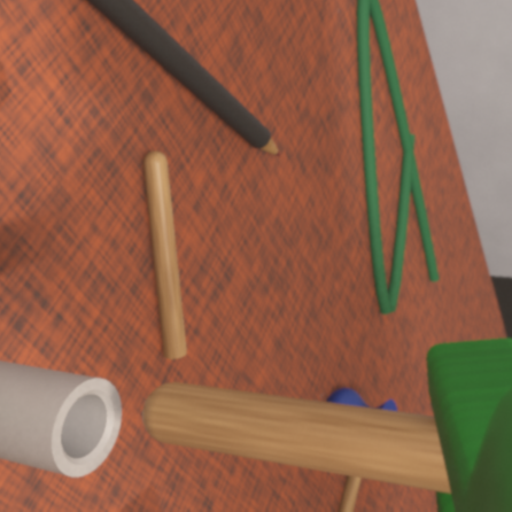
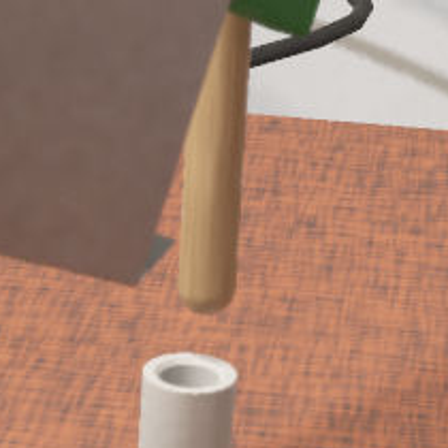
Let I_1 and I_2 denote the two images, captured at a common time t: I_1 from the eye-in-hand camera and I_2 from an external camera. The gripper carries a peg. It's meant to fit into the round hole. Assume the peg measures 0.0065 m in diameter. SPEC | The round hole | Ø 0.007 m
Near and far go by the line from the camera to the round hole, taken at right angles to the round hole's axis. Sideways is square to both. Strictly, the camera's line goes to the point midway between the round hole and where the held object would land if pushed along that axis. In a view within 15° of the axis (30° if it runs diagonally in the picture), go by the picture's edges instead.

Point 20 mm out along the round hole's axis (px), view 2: [200, 205]
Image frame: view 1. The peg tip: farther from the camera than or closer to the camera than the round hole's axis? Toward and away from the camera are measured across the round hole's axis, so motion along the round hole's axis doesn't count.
Farther
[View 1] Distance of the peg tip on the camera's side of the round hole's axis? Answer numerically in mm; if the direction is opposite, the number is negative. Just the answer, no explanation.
-2.2
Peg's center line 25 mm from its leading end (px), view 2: [217, 96]
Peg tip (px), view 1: [149, 409]
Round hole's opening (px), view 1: [88, 426]
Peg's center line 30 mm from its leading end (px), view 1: [396, 447]
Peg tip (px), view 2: [205, 312]
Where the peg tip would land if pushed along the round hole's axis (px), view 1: [109, 401]
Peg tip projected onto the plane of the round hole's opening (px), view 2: [202, 360]
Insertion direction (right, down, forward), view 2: [-0.02, 0.85, 0.52]
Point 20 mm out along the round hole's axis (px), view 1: [237, 458]
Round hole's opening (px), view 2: [189, 372]
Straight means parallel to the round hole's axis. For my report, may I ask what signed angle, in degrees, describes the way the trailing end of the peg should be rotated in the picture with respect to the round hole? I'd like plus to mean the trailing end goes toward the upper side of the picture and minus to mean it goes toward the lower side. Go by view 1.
-2°
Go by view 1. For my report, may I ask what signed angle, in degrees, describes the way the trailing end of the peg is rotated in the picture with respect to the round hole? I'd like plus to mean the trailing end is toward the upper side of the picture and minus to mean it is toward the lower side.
+2°
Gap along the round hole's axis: 5.9 mm
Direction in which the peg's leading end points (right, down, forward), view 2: [-0.02, 0.87, 0.50]
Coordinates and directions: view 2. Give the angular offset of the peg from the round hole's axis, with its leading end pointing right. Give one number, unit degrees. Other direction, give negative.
1
